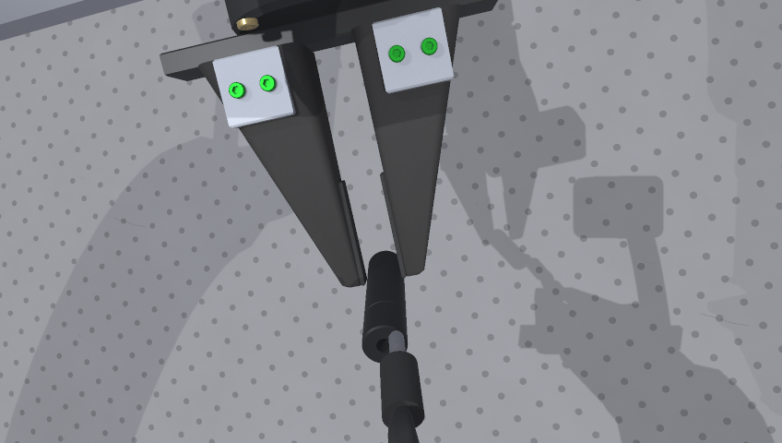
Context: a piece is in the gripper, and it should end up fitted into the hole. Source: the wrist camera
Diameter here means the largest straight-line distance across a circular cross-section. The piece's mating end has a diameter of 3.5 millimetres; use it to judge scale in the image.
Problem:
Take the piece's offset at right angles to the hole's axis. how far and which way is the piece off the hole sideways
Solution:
2.6 mm right

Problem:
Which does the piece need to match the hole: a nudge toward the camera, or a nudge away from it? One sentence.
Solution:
It needs a nudge away from the camera.

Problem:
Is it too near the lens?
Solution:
Yes

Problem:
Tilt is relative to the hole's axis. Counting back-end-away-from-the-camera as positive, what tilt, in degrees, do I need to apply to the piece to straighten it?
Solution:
-5.2 degrees

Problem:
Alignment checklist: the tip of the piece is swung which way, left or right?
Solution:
left
